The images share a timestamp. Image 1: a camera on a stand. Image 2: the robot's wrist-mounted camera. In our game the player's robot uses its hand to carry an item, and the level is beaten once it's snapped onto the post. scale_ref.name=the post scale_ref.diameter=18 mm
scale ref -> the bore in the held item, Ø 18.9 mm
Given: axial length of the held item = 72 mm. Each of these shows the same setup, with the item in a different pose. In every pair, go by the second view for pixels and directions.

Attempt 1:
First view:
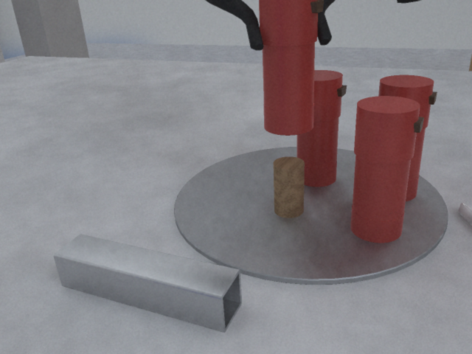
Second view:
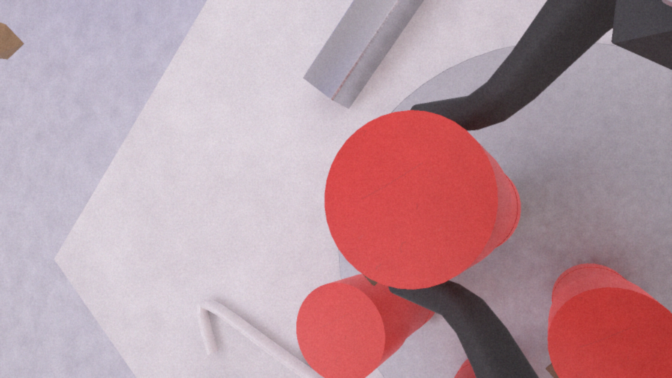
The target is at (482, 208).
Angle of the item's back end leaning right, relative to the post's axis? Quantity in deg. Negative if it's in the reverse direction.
0
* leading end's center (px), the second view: (472, 207)
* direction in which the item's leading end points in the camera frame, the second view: [0.42, 0.07, 0.90]

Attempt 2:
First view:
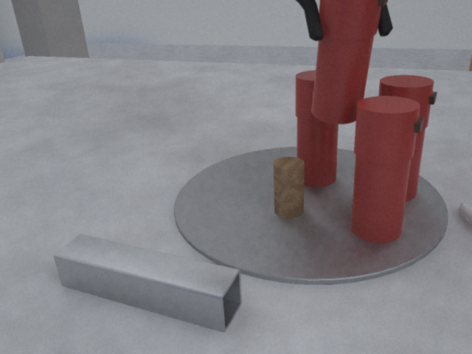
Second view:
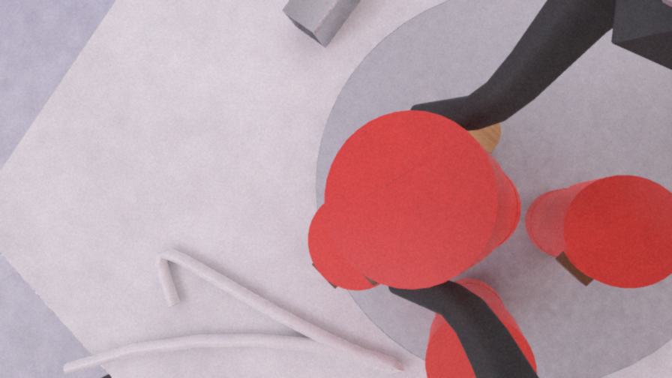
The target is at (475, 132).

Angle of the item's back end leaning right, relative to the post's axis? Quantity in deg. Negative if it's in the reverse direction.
-11
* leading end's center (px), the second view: (472, 207)
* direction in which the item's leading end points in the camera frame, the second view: [0.42, 0.07, 0.90]

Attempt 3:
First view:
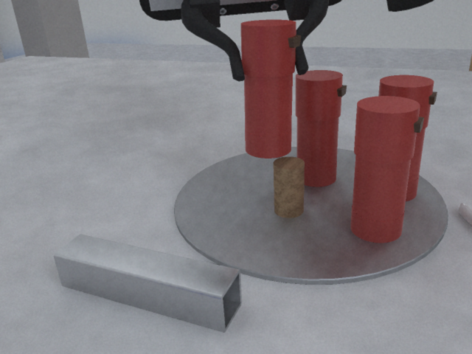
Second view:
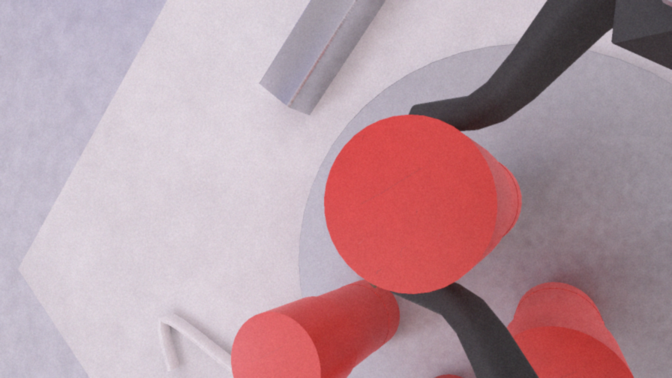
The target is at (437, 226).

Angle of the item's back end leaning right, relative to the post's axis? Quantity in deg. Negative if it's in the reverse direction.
0
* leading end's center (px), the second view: (473, 200)
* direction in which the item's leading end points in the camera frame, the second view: [0.43, 0.03, 0.90]

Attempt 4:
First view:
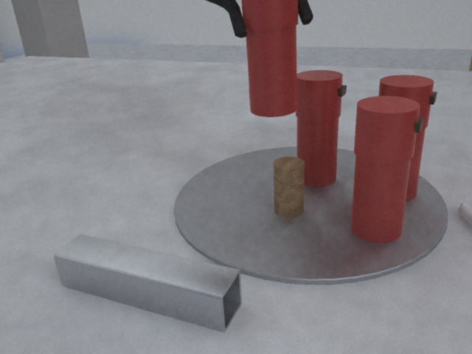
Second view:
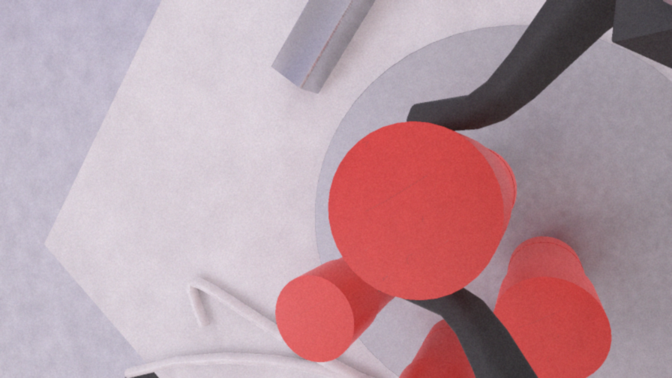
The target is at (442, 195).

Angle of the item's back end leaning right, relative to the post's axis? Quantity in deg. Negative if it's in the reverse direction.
0
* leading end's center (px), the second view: (469, 189)
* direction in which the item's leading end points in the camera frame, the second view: [0.40, -0.04, 0.92]
